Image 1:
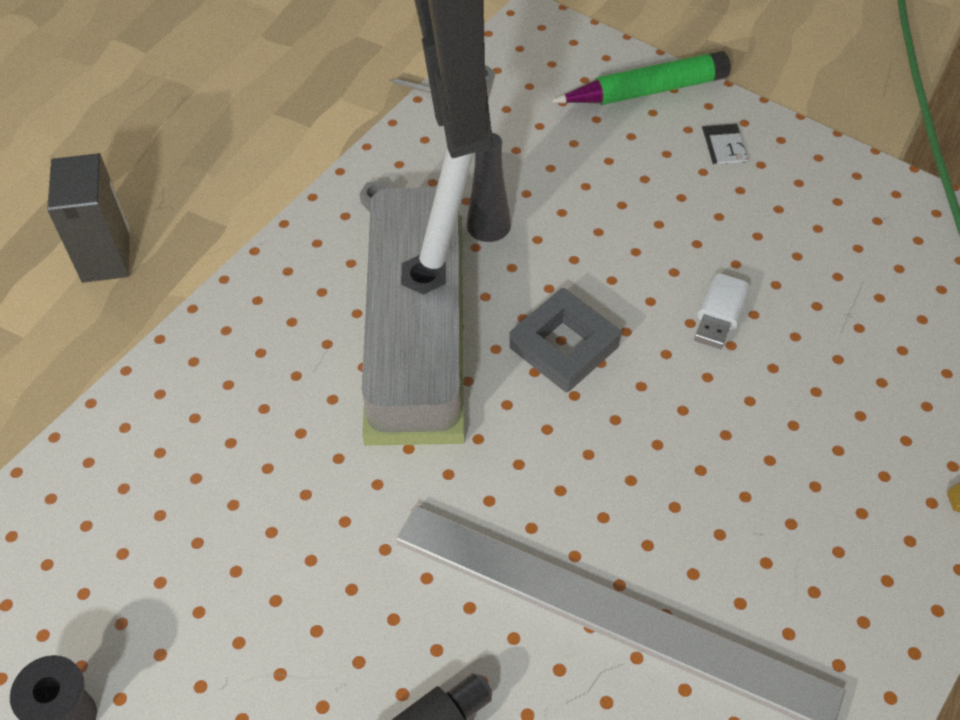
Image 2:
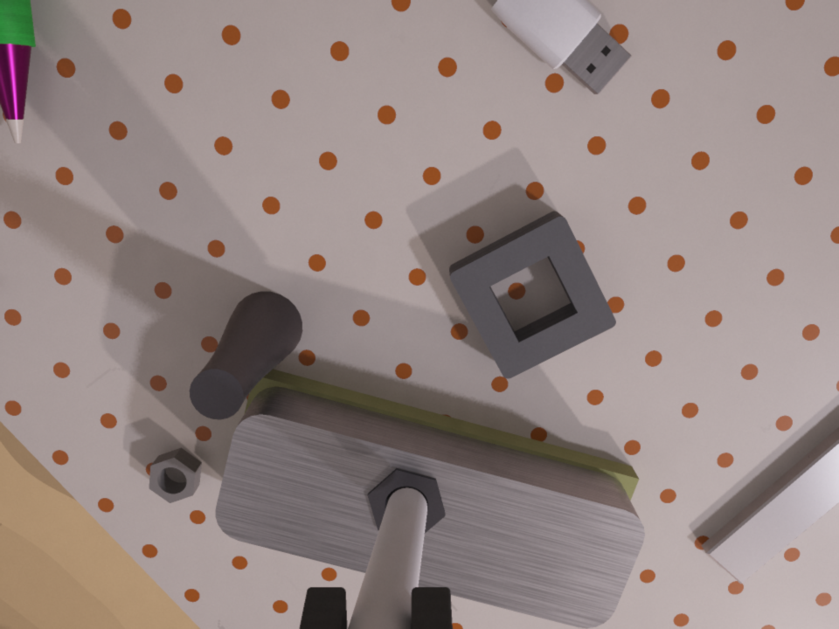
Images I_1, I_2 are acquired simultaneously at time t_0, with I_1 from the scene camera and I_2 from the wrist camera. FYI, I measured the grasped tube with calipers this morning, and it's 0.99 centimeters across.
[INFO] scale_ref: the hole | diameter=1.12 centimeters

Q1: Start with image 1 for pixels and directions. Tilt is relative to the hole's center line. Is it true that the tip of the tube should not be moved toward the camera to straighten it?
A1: Yes

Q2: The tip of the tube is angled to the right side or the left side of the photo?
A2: It is angled to the left side.

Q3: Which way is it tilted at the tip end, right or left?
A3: left

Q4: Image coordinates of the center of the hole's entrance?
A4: (423, 272)

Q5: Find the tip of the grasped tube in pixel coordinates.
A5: (431, 259)

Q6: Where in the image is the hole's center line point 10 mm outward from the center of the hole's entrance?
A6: (422, 257)

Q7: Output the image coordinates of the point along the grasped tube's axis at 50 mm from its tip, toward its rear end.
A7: (456, 164)

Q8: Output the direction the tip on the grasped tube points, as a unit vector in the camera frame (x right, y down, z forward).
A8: [-0.22, 0.63, 0.75]

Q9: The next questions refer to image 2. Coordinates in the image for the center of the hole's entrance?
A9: (406, 505)

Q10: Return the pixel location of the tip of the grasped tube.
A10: (407, 508)

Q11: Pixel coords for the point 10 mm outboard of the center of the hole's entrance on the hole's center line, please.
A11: (405, 526)

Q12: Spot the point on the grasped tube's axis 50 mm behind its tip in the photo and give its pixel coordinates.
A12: (390, 585)

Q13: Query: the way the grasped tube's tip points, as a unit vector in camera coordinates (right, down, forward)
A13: [0.04, -0.02, 1.00]

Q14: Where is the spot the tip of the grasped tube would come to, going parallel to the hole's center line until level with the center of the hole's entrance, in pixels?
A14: (408, 492)

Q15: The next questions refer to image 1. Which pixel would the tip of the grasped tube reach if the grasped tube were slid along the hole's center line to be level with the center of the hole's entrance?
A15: (432, 271)

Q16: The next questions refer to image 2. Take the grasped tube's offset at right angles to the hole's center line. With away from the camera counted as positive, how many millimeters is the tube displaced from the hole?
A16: -3.7 mm

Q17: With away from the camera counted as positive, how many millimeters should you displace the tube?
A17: 3.7 mm
